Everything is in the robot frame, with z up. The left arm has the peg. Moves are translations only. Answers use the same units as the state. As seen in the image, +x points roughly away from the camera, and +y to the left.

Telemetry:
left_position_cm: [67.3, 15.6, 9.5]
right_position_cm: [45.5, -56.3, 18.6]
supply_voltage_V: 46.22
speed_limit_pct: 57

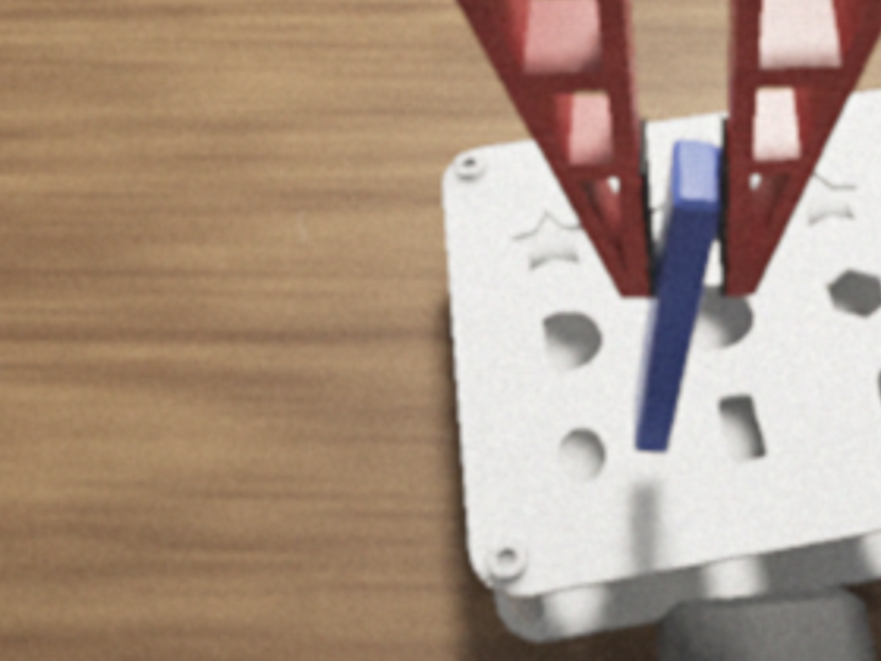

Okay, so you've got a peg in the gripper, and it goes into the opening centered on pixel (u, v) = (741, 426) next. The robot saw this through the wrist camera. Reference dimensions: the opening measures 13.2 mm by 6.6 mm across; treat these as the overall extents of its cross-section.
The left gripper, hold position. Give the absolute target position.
[67.3, 15.6, 9.5]

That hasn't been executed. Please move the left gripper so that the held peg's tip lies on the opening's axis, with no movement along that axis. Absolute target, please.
[67.9, 14.2, 9.5]
